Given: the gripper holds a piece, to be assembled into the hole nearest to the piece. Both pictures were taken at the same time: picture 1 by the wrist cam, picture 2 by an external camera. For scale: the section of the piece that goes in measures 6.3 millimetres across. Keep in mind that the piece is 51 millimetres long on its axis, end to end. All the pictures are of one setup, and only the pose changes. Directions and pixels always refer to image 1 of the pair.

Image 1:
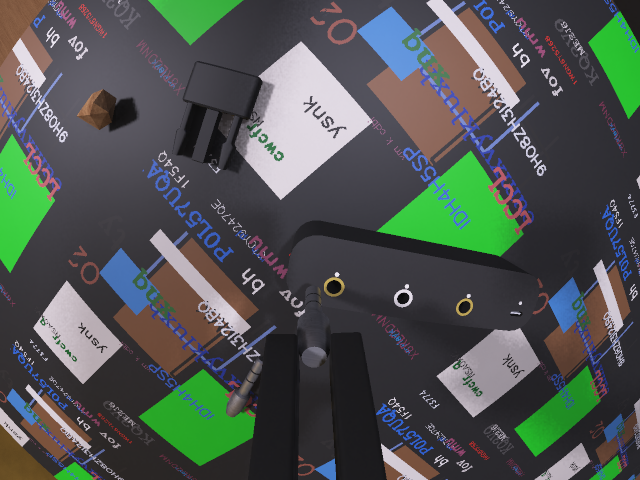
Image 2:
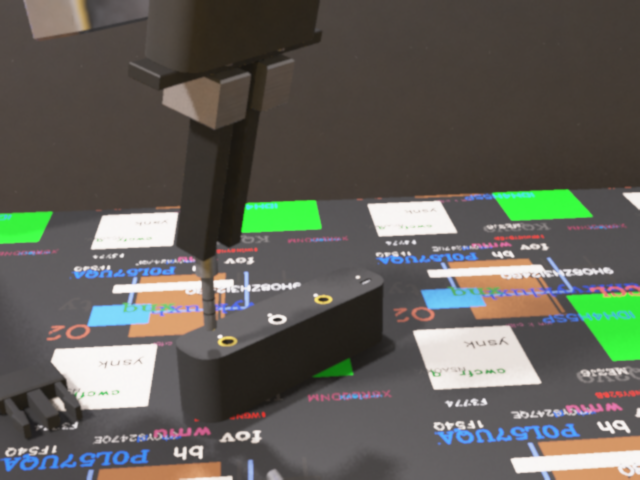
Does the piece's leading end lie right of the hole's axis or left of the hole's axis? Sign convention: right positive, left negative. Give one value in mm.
-9

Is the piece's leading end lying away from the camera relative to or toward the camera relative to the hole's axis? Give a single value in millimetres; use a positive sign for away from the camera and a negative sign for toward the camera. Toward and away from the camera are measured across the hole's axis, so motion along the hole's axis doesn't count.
-3

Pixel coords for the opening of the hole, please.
(334, 287)

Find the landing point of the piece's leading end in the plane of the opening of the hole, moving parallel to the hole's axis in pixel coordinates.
(313, 282)

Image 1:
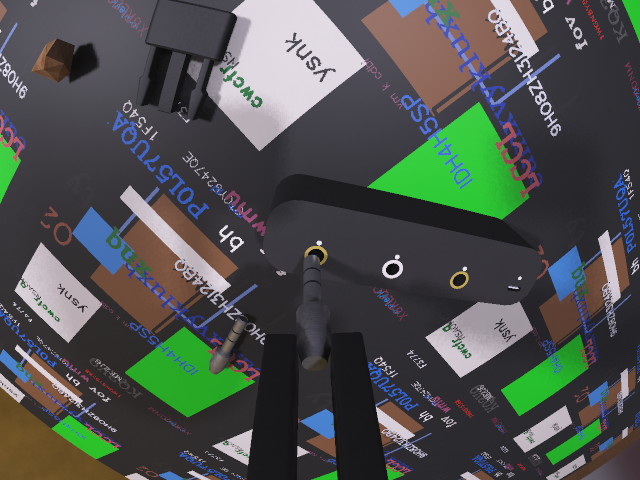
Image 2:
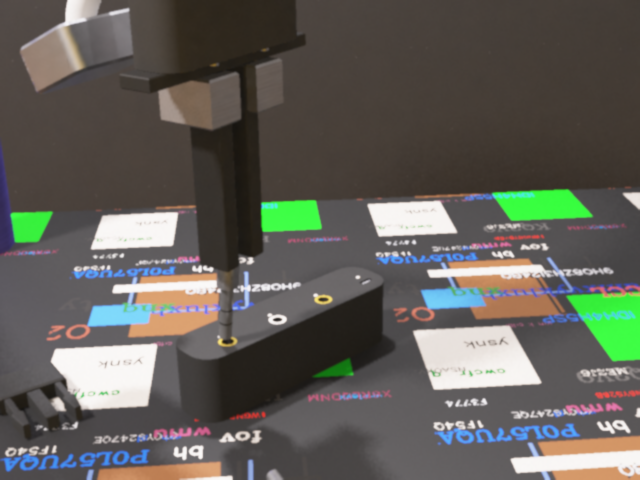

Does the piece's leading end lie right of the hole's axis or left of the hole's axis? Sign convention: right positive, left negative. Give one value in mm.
-2

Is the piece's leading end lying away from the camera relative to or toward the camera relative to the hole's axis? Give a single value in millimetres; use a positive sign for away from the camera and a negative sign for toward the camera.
0

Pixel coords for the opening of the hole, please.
(315, 255)

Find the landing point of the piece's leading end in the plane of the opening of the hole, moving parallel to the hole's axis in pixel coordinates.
(311, 256)
